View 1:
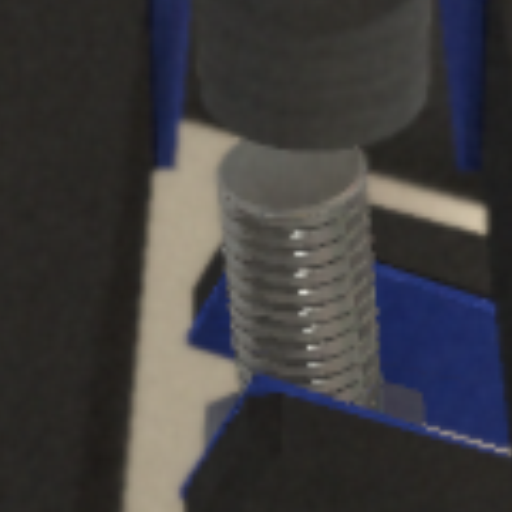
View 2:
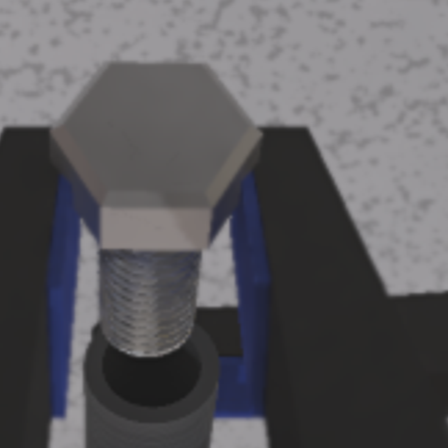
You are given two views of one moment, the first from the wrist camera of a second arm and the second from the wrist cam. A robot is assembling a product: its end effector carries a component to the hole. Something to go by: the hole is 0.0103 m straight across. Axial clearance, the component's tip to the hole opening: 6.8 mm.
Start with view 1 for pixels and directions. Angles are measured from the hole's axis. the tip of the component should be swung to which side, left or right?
right
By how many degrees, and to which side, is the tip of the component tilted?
4° to the left
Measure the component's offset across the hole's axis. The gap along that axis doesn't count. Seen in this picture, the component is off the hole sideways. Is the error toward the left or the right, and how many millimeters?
Toward the left, 1 mm
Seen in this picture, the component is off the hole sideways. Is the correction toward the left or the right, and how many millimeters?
Toward the right, 1 mm
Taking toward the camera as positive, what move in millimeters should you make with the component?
1 mm
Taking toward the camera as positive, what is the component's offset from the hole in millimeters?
-1 mm
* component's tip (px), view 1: (290, 166)
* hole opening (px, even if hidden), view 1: (313, 85)
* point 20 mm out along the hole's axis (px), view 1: (312, 327)
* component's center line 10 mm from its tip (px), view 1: (300, 284)
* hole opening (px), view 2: (151, 365)
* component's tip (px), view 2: (146, 316)
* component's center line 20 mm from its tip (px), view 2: (152, 204)
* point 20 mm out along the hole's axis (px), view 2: (157, 251)
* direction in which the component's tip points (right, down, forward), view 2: [-0.02, 0.68, 0.74]
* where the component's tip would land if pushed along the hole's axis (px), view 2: (144, 353)
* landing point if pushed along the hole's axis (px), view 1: (290, 79)
